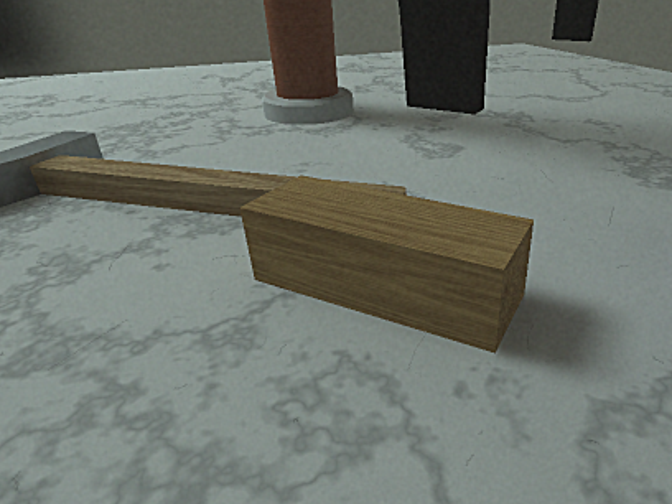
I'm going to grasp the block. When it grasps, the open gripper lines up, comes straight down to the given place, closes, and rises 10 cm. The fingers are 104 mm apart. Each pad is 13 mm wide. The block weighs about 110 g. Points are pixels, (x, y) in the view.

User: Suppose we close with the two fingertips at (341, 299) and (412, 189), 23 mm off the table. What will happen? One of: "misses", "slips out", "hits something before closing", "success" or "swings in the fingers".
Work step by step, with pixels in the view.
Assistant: Way in: clear.
The fingers overlap it by 15 mm from their tips.
Width at the pads: 44 mm
Once gripped, the pads press on it about 10° from head-on.
Weight: about 110 g
Center of mass: (384, 251), 3 mm horizontally from the middle of where it's gripped
The pads can hold that.
Answer: success
